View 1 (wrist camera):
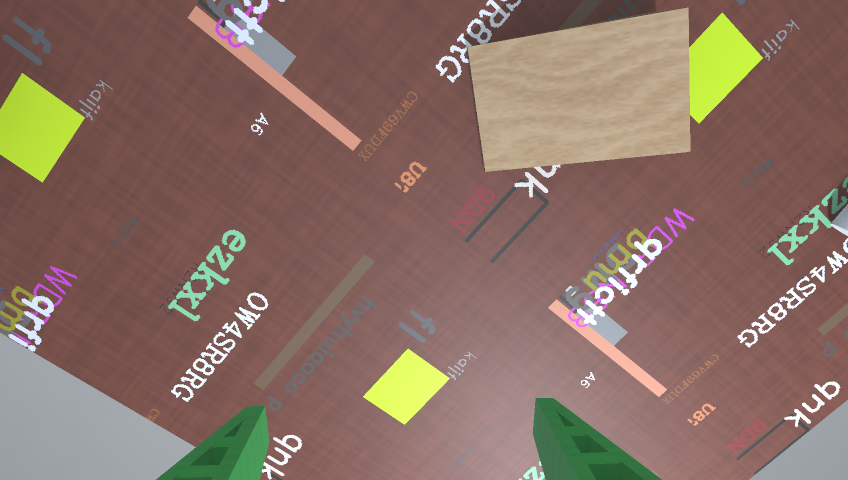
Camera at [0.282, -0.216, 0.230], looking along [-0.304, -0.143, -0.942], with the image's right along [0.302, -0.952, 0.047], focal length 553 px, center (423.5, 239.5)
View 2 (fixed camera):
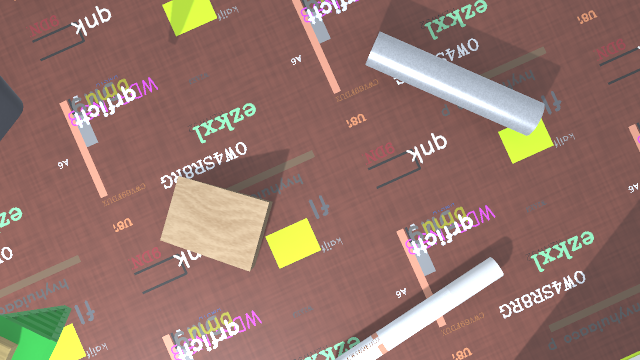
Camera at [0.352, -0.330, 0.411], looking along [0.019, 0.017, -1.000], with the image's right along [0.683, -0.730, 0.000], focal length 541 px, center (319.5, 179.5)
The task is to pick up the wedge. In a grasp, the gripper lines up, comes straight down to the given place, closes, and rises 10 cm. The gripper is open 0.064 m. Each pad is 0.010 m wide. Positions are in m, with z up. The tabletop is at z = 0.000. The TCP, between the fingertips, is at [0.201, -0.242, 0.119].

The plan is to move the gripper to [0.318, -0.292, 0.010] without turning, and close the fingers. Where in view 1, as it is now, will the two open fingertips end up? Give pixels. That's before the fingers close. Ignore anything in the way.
[533, 12] and [702, 13]

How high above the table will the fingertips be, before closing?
0.010 m

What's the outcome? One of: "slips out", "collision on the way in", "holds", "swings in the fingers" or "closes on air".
slips out
